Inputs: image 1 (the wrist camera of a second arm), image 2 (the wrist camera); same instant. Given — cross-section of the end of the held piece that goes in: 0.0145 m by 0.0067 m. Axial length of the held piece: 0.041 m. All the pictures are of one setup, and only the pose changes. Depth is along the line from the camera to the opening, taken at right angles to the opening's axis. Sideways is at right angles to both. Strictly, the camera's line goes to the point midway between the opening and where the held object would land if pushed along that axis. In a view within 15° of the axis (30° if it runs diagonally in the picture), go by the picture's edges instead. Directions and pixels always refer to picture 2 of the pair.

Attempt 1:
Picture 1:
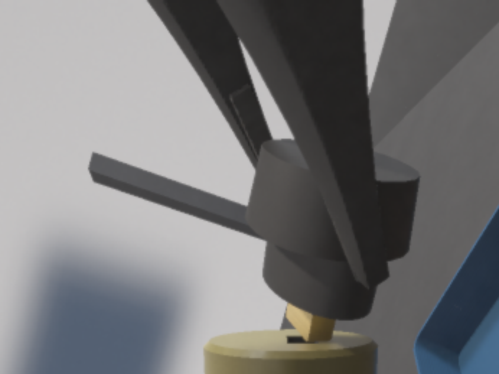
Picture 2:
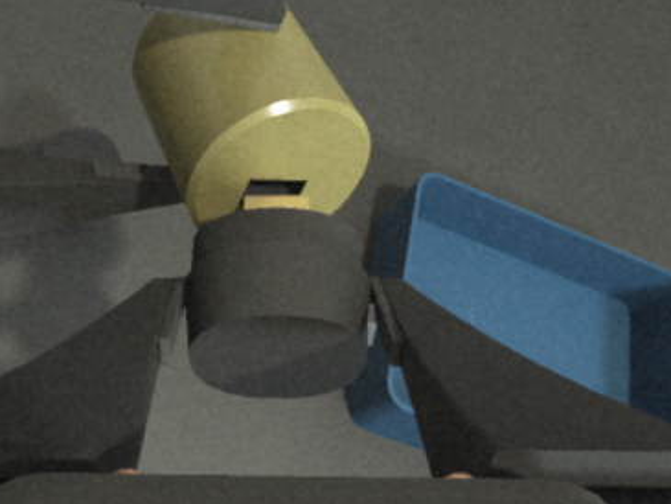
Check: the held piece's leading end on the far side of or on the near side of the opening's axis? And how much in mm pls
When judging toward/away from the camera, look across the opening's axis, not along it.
far side, 1.4 mm
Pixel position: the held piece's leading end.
(275, 205)
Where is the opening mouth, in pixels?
(273, 192)
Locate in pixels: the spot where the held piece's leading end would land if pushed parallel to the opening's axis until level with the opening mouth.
(271, 197)
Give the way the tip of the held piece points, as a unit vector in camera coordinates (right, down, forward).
[0.02, -0.82, 0.58]
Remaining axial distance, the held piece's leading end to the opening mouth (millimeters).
2.7 mm

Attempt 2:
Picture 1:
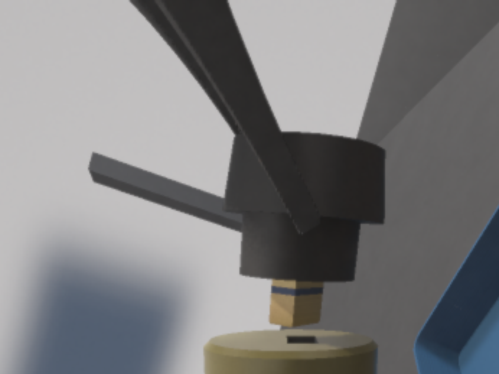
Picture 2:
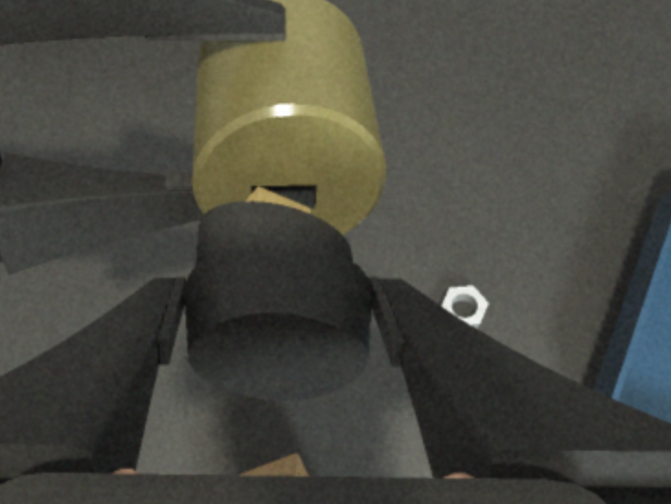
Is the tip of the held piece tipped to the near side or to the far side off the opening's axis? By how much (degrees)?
near side, 5°
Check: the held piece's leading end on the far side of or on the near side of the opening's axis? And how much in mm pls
near side, 1.9 mm
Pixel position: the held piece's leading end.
(276, 205)
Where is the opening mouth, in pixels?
(283, 197)
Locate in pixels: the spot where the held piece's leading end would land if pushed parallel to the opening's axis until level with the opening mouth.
(275, 192)
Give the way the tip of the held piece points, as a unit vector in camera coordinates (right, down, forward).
[0.02, -0.82, 0.58]
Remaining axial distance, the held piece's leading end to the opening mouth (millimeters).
4.4 mm

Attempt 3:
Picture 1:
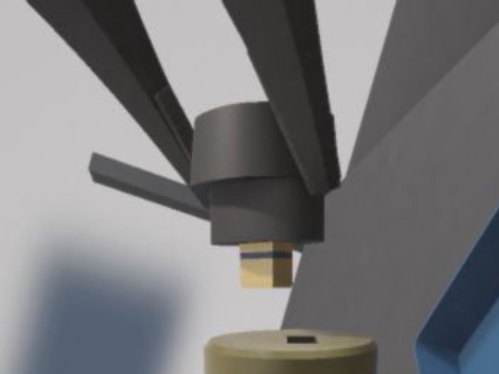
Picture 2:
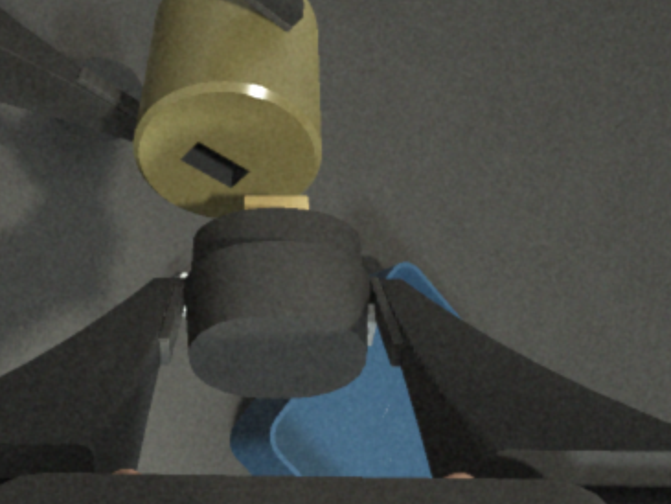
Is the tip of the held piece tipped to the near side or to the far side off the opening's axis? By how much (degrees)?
near side, 1°
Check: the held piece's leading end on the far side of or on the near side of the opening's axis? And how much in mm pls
near side, 0.9 mm
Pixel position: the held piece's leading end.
(275, 205)
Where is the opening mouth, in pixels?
(215, 165)
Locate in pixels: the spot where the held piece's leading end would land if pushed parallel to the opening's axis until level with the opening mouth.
(276, 166)
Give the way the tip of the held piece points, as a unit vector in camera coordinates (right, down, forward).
[0.02, -0.82, 0.58]
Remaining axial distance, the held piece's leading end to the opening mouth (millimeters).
12.6 mm

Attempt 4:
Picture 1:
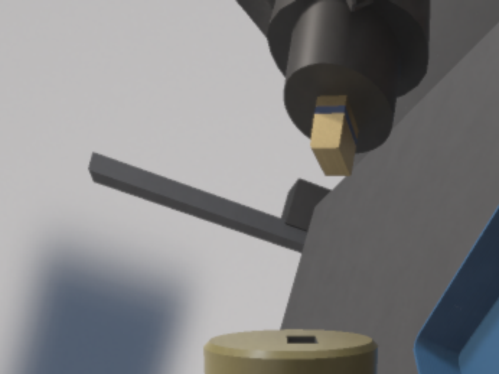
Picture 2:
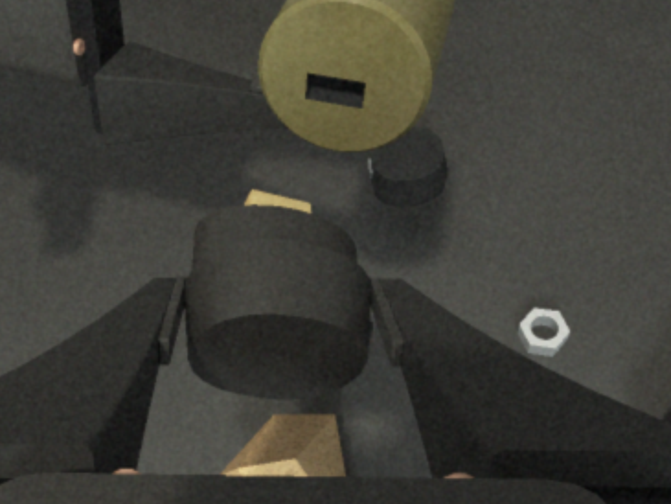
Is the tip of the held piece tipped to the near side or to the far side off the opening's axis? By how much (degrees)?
near side, 4°
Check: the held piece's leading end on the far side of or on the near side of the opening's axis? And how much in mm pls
far side, 7.4 mm
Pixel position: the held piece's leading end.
(276, 205)
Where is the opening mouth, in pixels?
(334, 90)
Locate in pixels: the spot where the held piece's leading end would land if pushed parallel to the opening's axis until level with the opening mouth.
(319, 110)
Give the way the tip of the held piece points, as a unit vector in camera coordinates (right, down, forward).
[0.02, -0.82, 0.58]
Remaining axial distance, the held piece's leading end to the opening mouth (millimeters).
41.8 mm

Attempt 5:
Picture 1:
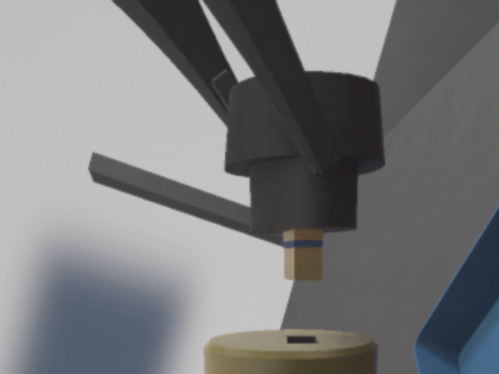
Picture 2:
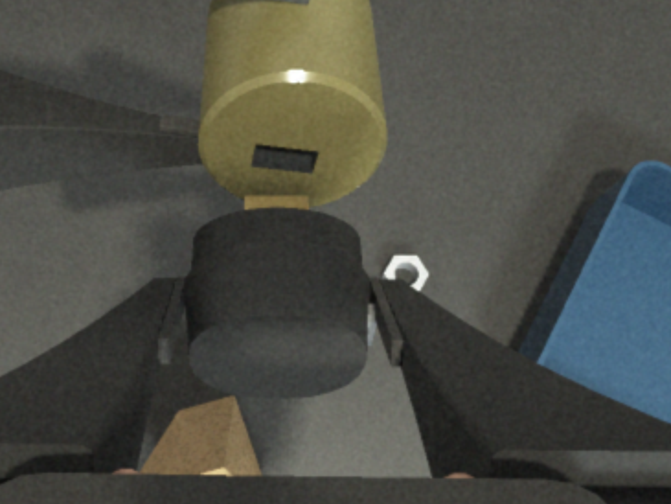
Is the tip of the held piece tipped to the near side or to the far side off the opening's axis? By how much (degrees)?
0°
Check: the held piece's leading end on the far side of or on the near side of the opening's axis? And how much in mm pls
near side, 0.5 mm
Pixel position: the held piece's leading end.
(275, 205)
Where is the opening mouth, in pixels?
(284, 159)
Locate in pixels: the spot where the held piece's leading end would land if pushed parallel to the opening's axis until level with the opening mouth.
(275, 158)
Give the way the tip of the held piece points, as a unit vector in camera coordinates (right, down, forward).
[0.02, -0.82, 0.58]
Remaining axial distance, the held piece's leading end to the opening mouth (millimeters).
15.2 mm
